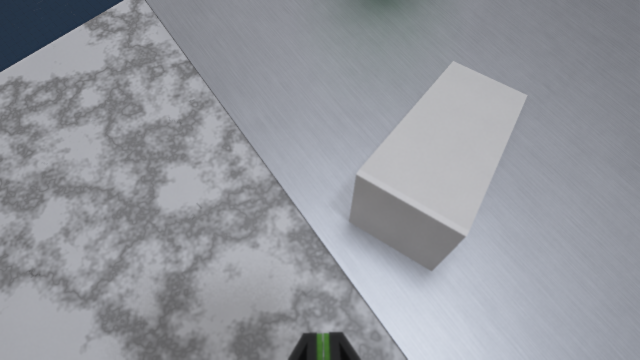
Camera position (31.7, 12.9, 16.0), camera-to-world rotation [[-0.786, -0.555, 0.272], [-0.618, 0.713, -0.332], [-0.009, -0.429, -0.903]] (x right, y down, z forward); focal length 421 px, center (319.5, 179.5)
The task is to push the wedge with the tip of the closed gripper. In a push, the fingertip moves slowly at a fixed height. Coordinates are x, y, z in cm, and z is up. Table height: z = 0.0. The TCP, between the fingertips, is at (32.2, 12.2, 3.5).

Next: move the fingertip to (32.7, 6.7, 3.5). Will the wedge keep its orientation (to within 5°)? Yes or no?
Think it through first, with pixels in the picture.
The push goes from (323, 346) to (416, 192).
In the picture, it goes mostly up.
The center of mass is at (436, 164). Projected to the push's height, it's at (450, 137).
The push's line passes through the center of mass.
Pushing up, through the center of mass, slides it with almost no turn.
Answer: Yes
